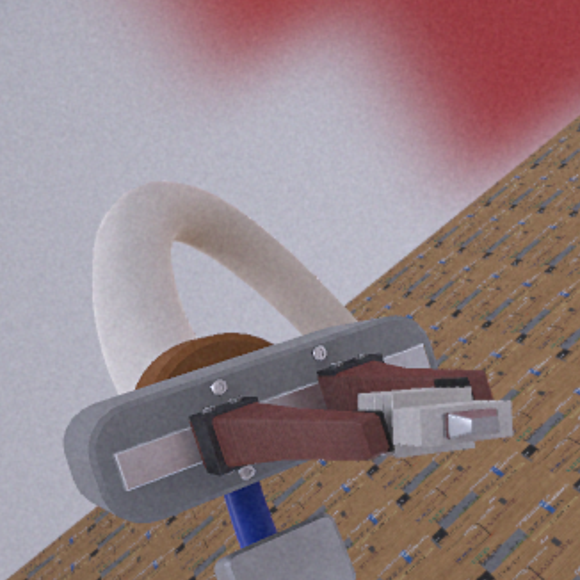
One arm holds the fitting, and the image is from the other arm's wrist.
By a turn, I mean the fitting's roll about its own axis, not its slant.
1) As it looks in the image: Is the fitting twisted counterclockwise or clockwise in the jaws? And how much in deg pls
Clockwise, 15 degrees

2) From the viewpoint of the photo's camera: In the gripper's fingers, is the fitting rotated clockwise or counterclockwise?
Clockwise

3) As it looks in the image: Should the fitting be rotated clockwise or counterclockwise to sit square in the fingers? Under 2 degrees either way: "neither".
Counterclockwise
